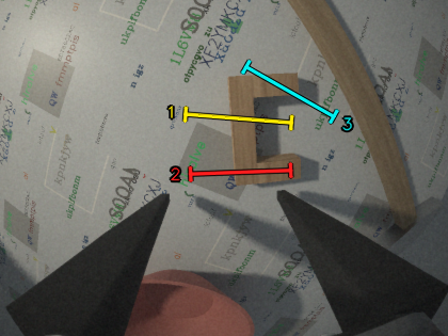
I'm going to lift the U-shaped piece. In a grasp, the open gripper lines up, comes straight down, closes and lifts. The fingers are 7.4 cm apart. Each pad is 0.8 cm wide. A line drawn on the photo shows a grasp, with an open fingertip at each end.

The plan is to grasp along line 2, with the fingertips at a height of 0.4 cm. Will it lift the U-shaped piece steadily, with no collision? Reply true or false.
false
